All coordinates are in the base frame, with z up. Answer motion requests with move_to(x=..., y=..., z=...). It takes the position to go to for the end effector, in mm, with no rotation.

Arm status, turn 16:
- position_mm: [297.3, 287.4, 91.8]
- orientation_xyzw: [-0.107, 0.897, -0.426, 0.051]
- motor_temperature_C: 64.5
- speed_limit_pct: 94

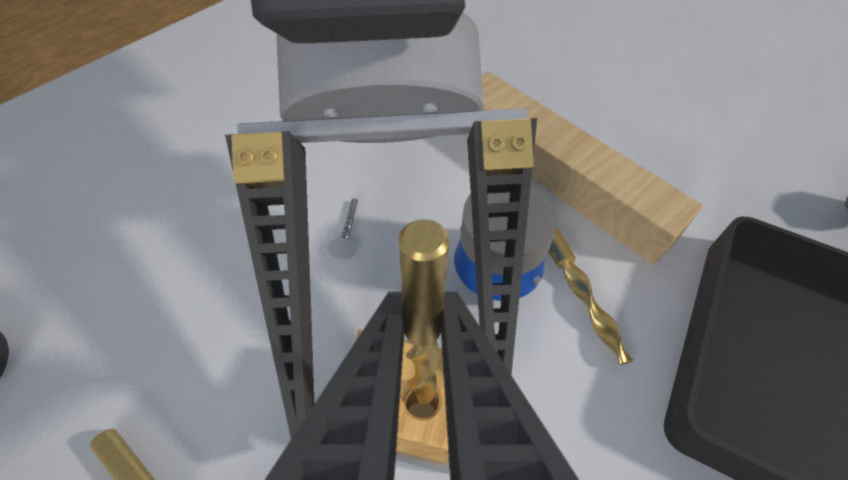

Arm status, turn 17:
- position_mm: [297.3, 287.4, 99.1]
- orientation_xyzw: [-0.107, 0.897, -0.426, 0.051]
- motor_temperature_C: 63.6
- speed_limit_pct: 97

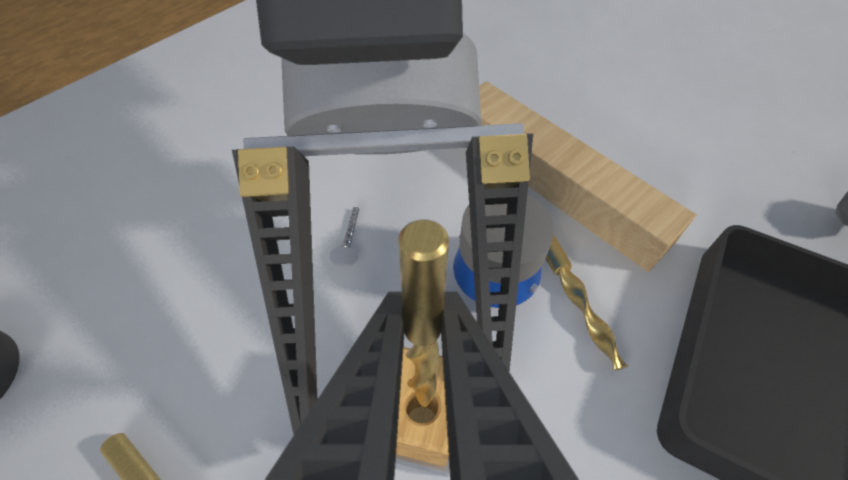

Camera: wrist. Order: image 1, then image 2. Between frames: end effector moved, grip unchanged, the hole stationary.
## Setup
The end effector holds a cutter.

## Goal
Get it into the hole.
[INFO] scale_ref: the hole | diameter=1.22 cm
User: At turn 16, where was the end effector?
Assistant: [297.3, 287.4, 91.8]
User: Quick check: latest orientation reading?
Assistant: [-0.107, 0.897, -0.426, 0.051]
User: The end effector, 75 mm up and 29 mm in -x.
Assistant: move_to(x=268.3, y=287.4, z=174.1)
